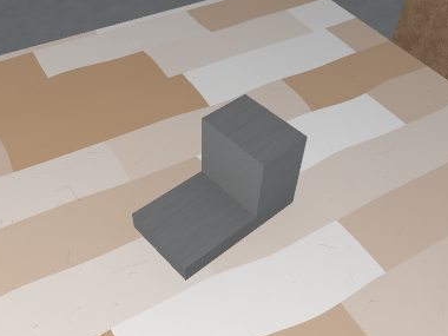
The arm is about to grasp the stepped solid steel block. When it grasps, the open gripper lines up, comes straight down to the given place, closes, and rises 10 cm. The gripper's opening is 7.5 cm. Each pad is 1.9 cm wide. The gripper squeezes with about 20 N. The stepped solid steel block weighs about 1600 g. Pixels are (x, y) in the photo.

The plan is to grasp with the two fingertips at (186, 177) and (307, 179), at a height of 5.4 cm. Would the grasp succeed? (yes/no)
no
